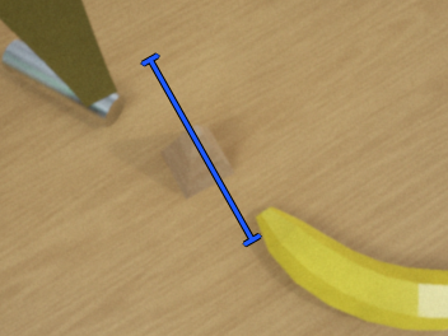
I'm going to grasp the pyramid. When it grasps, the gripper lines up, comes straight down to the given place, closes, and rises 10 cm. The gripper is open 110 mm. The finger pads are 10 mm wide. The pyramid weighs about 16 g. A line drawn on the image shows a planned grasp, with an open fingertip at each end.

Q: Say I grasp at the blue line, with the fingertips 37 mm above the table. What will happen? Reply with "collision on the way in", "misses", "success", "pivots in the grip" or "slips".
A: success
